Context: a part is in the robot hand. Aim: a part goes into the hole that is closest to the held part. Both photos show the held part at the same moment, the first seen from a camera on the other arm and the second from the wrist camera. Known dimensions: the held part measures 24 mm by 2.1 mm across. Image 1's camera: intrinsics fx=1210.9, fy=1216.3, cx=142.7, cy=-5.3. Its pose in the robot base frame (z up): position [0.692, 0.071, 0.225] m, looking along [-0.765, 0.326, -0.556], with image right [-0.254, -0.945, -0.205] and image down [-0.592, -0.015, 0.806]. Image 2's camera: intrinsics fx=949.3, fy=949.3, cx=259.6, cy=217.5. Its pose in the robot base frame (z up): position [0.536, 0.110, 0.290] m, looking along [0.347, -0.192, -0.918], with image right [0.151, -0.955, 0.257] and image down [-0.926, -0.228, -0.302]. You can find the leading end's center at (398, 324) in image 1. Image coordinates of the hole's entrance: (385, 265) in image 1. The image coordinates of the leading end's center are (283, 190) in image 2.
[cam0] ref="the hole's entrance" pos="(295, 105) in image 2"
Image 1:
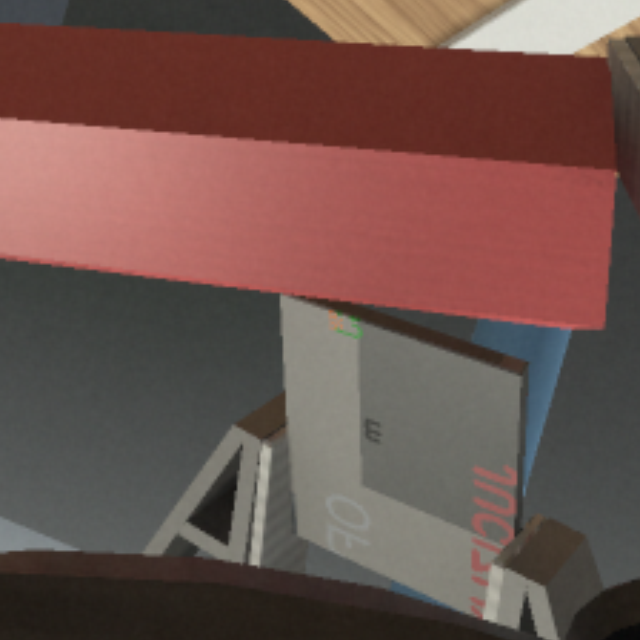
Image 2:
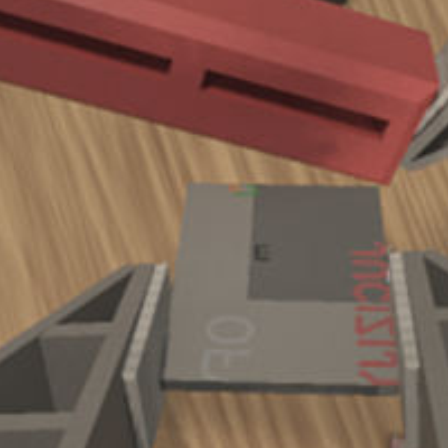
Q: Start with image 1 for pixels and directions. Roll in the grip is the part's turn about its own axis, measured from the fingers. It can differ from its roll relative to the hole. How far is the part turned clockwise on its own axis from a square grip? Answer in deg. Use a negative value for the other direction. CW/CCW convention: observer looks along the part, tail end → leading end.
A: 5
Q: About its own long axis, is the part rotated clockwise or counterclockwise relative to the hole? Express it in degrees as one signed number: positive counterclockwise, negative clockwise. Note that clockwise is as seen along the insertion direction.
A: 17
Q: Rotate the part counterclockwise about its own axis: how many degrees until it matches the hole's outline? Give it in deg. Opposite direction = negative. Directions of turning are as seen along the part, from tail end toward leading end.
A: -17
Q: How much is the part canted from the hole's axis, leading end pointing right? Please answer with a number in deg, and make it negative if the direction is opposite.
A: 0
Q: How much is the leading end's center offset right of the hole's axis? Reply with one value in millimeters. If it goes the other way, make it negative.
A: 1.1
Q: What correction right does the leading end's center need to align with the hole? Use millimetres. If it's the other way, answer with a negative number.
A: -1.1
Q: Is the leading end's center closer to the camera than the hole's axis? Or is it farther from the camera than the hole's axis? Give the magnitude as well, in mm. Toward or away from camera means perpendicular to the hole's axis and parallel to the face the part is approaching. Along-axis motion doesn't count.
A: 5.7 mm farther
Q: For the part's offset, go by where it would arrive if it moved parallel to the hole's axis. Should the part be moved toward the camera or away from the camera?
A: toward the camera
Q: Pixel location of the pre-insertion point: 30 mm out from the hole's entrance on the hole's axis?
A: (388, 526)
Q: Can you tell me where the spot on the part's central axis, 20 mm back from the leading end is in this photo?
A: (399, 487)
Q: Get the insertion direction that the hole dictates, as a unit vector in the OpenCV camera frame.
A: [-0.09, -0.91, -0.39]
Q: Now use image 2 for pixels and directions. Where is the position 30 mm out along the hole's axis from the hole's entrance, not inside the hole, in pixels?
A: (294, 261)
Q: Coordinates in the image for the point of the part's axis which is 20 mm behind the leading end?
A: (280, 303)
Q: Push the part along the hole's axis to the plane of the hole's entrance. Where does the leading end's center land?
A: (284, 140)
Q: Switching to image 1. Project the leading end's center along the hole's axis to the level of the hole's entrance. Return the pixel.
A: (397, 227)
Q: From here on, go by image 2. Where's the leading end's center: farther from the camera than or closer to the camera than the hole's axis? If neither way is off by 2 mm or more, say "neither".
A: farther
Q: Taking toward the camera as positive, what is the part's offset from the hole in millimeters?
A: -5.6 mm
